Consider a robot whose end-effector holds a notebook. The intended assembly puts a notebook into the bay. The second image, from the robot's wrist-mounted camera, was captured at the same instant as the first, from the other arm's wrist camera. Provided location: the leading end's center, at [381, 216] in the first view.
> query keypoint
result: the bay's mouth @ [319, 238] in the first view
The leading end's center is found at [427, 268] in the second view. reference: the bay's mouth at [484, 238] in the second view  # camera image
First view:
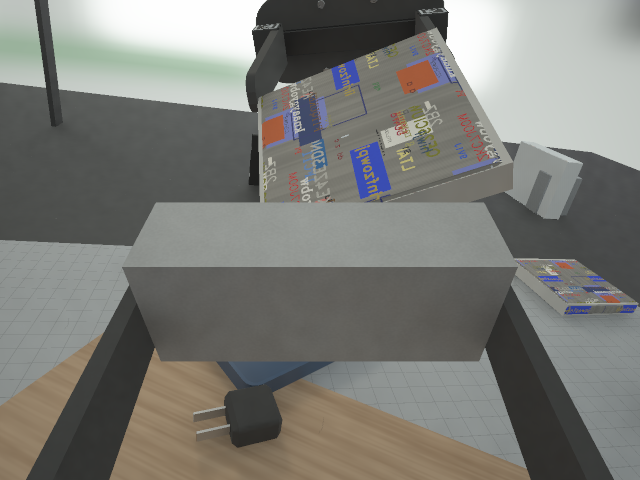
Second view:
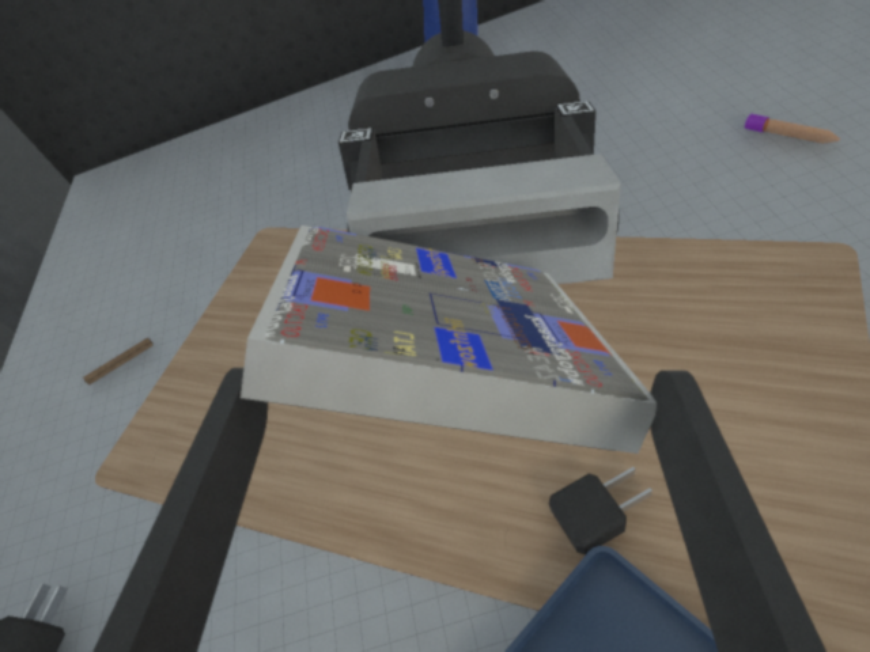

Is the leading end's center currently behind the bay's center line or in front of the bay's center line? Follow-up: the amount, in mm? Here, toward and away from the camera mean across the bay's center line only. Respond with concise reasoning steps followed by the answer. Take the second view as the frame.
The second view: leading end at [427, 268], bay at [484, 238]
The first view: leading end at [381, 216], bay at [319, 238]
Let g be the gap along the axis, d the offset away from the second view's camera, and s the offset to the right in the second view
s ≈ -21.3 mm
In the second view it looks 6.3 mm out along the axis: 0.49 g + 0.87 d + 0.09 s = 6.3
In the first view it looks 7.6 mm out along the axis: 0.63 g - 0.77 d - 0.01 s = 7.6
Solving: g = 13.8 mm, d = 1.7 mm
Answer: behind, 1.7 mm
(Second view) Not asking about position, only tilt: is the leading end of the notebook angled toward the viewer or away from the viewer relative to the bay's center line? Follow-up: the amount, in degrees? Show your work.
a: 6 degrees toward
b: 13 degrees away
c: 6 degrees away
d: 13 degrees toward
If it were straight, the notebook would be seen about 32° from end-on
It's seen about 19° from end-on
Its tail end leans 32 - 19 = 13° toward the viewer, so its leading end points away from the viewer
Answer: b
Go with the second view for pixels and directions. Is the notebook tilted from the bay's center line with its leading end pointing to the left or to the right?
left
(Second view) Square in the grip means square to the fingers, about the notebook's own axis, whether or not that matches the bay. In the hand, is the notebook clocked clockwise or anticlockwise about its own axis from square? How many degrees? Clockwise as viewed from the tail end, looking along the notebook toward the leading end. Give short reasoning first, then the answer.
Across its leading end, its midline runs from [300, 244] to [543, 291]
Square in the fingers, that would run from [300, 274] to [549, 263]
So it's rolled about 14° clockwise
Answer: clockwise, 14 degrees
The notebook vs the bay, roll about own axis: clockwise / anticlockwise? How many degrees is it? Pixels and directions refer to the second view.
clockwise, 20 degrees
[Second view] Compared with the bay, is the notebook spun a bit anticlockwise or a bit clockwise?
clockwise
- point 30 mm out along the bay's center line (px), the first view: [319, 187]
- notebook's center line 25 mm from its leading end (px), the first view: [369, 166]
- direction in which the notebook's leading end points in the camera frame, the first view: [0.10, 0.79, -0.61]
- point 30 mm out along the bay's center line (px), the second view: [493, 284]
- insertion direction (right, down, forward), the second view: [-0.02, -0.61, 0.79]
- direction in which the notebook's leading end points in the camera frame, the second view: [-0.10, -0.41, 0.91]
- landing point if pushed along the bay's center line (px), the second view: [426, 248]
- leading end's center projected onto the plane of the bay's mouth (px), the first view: [386, 242]
